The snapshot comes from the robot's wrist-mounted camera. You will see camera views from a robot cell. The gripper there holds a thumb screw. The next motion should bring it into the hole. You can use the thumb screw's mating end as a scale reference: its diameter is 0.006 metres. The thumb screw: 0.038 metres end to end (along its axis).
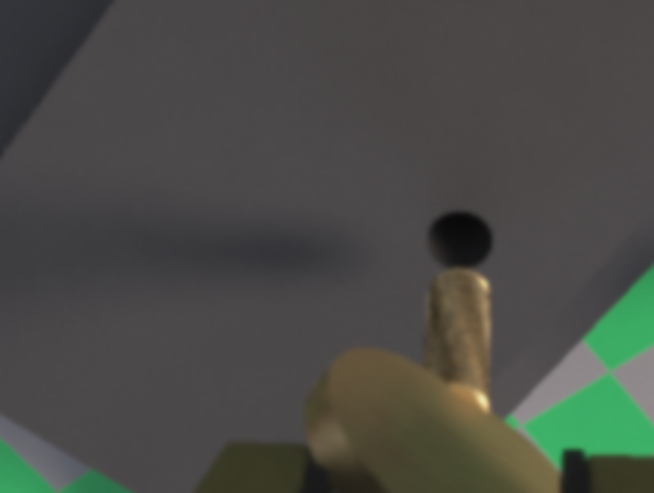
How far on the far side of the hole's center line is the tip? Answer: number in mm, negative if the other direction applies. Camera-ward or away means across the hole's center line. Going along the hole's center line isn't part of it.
2.2
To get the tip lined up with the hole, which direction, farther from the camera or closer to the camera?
Closer
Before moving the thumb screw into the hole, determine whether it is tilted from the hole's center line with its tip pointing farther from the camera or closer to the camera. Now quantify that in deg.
0 deg
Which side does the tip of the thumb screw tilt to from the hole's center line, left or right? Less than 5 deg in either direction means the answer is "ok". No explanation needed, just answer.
ok
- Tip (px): [458, 293]
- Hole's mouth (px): [459, 240]
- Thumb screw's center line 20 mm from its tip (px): [453, 414]
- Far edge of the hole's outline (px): [458, 270]
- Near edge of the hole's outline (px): [460, 211]
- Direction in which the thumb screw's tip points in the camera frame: [0.01, -0.42, 0.91]
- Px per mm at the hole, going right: 10.0
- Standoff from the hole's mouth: 6.6 mm
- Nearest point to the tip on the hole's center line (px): [458, 274]
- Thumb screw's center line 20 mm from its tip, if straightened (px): [455, 415]
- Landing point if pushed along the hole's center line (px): [459, 259]
